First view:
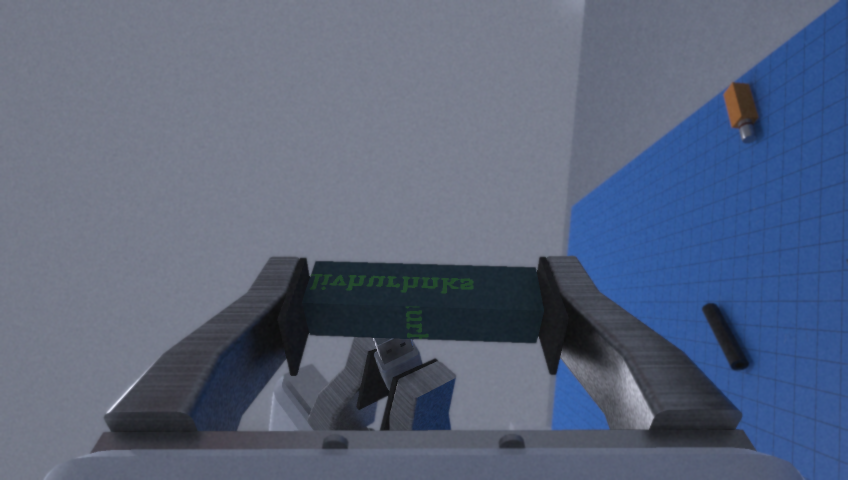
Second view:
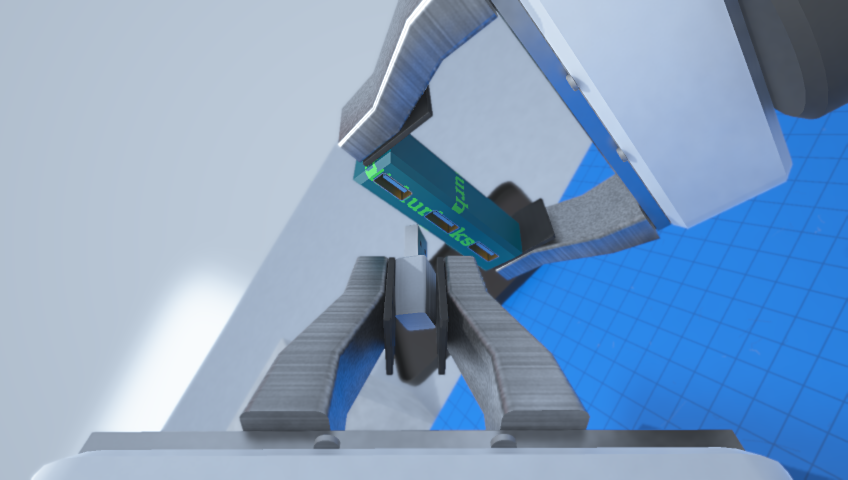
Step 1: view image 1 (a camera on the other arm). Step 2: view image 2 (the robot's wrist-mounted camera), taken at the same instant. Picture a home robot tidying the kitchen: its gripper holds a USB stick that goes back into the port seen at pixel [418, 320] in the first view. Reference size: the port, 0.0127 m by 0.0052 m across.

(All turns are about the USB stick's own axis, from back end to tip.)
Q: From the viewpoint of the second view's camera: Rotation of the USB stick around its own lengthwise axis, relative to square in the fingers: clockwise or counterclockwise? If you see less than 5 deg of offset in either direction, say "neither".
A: counterclockwise

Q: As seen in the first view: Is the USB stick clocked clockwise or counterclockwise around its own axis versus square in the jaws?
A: clockwise

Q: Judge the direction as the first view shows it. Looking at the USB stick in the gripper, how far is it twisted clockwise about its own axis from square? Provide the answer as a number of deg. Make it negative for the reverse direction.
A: 16
